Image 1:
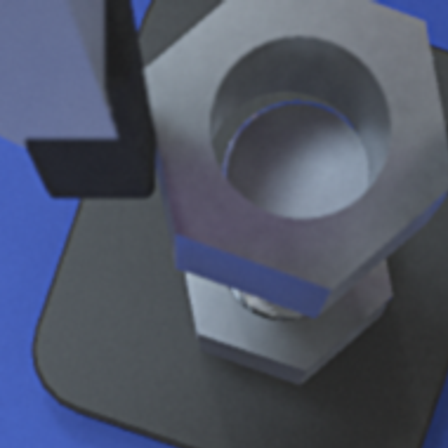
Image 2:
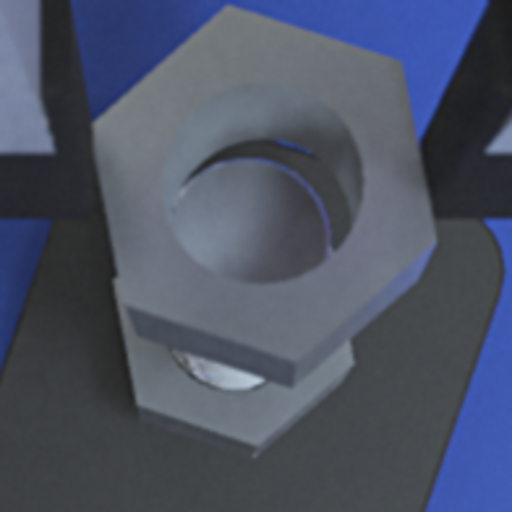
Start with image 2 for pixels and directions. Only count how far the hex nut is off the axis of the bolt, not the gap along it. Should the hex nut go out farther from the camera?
No
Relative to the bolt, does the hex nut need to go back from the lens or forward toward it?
Forward toward the lens, 0.7 mm.
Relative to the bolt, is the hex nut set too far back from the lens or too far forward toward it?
Too far back from the lens, 0.7 mm.
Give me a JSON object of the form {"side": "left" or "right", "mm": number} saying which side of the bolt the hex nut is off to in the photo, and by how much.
{"side": "right", "mm": 1.0}
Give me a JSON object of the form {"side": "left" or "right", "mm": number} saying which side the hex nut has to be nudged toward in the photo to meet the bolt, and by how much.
{"side": "left", "mm": 1.0}
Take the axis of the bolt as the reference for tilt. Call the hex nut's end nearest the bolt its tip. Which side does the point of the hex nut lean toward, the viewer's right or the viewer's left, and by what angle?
The viewer's right, 3°
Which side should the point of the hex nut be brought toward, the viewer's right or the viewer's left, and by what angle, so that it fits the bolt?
The viewer's left, 3°
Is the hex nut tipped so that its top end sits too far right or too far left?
left
